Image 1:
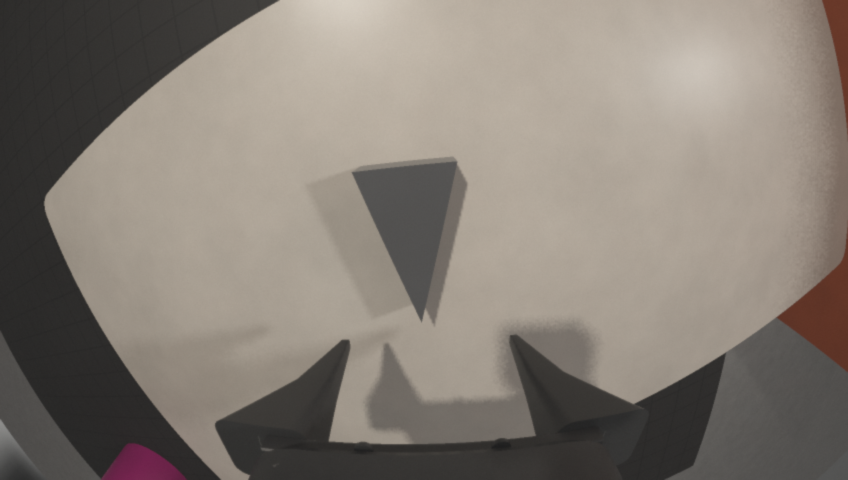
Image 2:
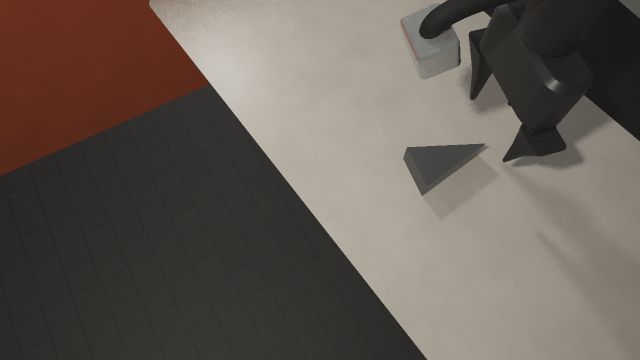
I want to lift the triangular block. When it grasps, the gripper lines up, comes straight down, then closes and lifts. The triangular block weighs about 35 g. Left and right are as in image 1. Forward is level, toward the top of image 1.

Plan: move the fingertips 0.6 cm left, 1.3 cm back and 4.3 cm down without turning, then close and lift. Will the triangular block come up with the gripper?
No.

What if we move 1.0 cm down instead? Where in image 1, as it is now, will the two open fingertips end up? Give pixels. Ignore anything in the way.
[354, 331] and [504, 326]

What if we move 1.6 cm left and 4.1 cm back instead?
[327, 409] and [466, 409]
